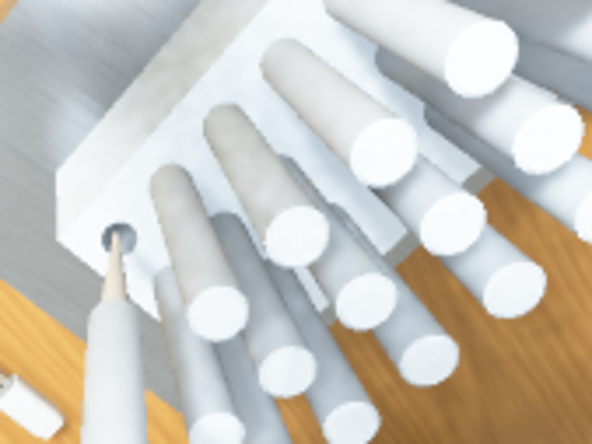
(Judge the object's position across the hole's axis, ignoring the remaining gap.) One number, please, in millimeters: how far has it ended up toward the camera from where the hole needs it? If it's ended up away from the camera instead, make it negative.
+2 mm

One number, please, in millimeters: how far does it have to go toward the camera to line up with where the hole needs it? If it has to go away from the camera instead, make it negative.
-2 mm

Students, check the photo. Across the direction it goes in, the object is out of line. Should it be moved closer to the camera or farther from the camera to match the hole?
Farther

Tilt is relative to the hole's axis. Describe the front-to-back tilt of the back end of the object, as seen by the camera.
Leaning toward the camera

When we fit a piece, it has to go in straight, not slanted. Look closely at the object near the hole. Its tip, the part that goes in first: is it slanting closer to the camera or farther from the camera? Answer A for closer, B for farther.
B

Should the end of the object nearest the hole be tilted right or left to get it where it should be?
left

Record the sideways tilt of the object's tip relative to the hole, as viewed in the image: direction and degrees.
Right, 4°
